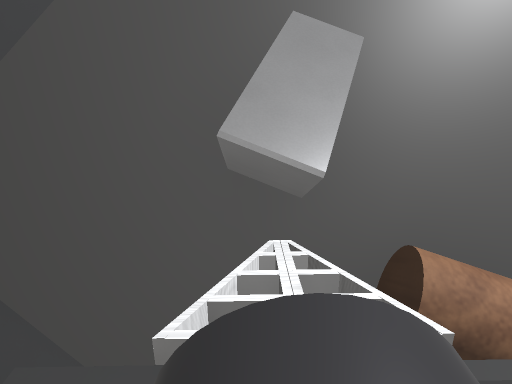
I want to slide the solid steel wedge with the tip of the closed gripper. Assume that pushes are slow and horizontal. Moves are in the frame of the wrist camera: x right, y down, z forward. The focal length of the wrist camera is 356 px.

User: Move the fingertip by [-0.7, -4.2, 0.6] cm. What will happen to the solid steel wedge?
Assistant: It slides, and turns clockwise by about 10° (seen from above).

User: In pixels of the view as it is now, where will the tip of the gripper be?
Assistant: [261, 134]

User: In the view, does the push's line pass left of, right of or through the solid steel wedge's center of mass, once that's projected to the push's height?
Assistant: Left of it
